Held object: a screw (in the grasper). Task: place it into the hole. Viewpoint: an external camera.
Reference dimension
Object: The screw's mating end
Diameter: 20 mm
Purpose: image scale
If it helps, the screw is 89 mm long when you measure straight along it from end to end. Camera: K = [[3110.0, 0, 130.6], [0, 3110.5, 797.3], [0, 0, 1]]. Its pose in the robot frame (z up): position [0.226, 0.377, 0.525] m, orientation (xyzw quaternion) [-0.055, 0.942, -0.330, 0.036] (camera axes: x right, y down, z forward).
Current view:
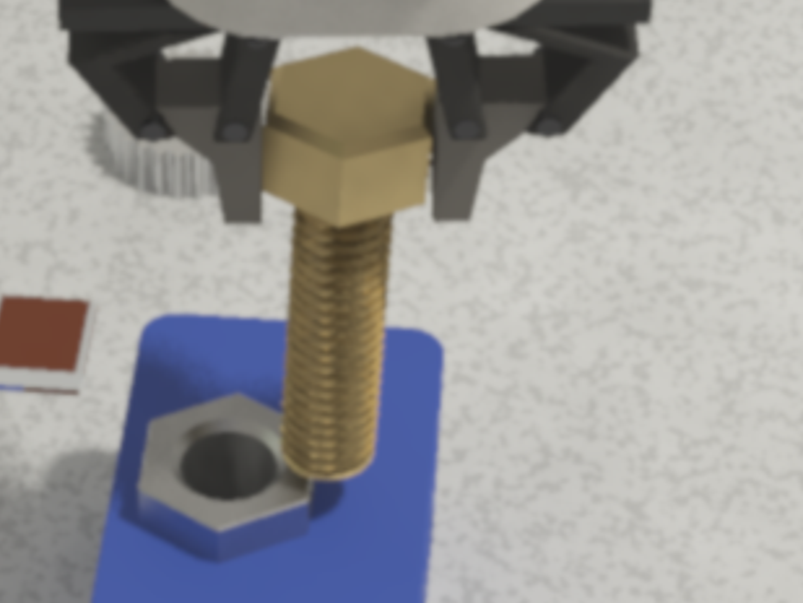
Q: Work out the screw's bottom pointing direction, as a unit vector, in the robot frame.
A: [0.03, 0.06, -1.00]
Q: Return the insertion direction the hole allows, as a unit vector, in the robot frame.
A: [0.00, 0.00, -1.00]
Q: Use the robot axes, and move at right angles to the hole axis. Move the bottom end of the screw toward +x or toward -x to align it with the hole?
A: +x
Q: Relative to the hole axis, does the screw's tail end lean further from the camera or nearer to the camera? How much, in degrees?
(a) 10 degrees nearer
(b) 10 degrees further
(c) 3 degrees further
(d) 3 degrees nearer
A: c
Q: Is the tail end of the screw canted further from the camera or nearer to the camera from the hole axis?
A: Further
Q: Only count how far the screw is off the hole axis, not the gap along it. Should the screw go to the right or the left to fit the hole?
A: It should go to the left.
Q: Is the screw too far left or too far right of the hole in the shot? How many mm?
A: Right, 20.5 mm
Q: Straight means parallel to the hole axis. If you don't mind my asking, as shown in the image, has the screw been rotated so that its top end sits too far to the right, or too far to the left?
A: Its top end sits 2° too far to the right.
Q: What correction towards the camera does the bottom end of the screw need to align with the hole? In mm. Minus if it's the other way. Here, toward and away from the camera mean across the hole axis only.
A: -1.0
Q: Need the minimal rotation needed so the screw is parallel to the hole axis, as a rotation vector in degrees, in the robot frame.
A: [-4, 2, 0]
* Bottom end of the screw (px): (327, 451)
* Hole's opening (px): (228, 459)
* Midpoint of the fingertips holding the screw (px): (346, 198)
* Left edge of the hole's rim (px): (179, 459)
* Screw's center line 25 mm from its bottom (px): (333, 358)
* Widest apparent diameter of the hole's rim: 98 px
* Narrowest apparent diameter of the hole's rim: 70 px
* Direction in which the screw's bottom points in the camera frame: [0.00, 0.67, 0.74]
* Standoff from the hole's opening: 3.4 mm
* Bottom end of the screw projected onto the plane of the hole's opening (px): (326, 463)
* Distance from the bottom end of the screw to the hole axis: 20.5 mm
